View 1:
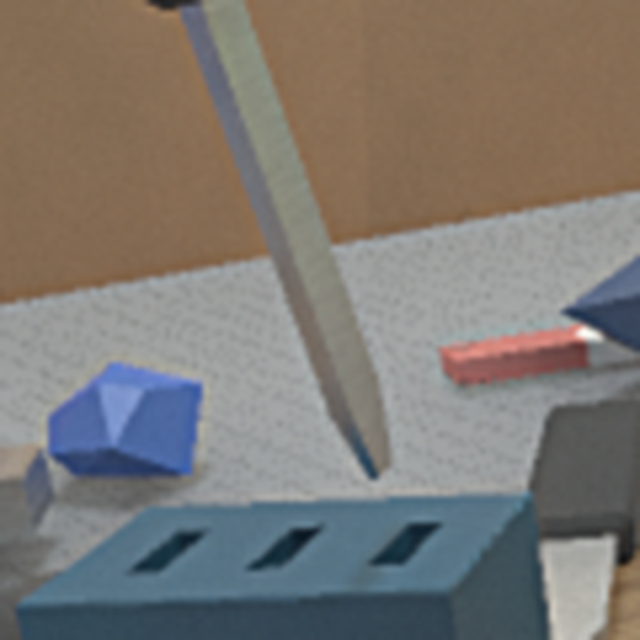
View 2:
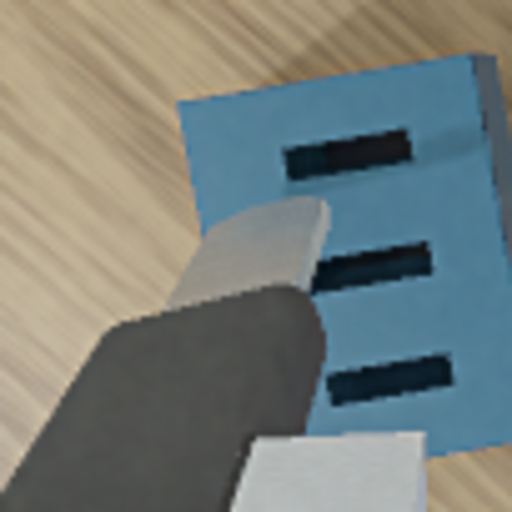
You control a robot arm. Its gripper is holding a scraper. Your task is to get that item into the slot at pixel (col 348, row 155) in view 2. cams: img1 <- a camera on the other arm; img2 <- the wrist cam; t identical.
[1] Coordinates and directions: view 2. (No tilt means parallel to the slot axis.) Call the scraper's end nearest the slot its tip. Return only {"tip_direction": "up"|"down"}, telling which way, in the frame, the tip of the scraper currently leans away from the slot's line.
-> {"tip_direction": "up"}

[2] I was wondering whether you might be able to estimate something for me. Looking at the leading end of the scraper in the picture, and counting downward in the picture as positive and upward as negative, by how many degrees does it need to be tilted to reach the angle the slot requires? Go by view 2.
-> +10°

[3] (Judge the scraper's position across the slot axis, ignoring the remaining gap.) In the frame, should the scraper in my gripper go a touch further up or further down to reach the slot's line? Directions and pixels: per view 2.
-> up

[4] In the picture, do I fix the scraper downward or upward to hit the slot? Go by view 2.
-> Fix it upward in the picture.

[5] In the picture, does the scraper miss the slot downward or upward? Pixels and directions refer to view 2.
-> It misses downward in the picture.

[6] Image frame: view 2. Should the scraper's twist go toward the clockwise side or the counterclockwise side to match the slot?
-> clockwise

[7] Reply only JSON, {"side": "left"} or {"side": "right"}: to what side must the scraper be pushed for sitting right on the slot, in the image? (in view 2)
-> {"side": "right"}

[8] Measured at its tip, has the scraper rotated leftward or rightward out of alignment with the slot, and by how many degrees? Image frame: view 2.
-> Leftward, 3°
